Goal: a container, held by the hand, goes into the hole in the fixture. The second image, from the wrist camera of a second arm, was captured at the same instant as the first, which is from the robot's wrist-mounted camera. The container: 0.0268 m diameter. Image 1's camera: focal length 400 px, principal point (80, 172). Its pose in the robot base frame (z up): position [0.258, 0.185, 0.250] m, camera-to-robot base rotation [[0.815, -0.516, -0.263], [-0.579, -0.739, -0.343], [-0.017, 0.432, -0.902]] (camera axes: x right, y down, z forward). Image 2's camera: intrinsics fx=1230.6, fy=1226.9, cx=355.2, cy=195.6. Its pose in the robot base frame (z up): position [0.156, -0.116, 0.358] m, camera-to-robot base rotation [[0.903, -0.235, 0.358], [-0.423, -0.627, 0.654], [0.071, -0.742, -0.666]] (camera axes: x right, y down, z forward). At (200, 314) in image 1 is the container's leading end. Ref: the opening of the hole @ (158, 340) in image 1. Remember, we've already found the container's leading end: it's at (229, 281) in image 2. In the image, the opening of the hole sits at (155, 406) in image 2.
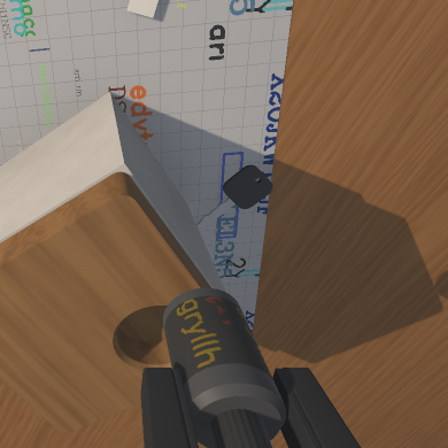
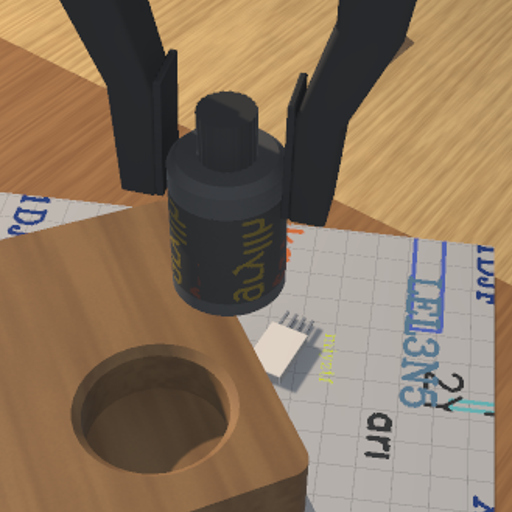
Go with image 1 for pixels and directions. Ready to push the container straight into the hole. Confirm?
Not yet. Shift the container 17.6 mm left and 25.3 mm to the far side. Then guide it straight in.
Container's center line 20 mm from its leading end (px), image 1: (216, 362)
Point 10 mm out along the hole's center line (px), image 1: (162, 360)
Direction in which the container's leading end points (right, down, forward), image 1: [0.04, -0.41, 0.91]
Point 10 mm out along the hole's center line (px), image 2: (154, 378)
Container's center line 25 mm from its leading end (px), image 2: (228, 202)
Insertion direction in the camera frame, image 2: [-0.07, 0.74, 0.67]
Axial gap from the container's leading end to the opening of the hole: 14.5 mm
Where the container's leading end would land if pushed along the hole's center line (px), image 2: (229, 322)
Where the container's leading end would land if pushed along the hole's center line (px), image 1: (190, 285)

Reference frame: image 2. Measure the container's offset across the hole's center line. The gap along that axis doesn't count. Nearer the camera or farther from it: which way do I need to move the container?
Nearer the camera.

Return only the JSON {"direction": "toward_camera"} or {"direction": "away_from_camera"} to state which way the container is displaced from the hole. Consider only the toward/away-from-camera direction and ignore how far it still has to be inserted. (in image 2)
{"direction": "away_from_camera"}
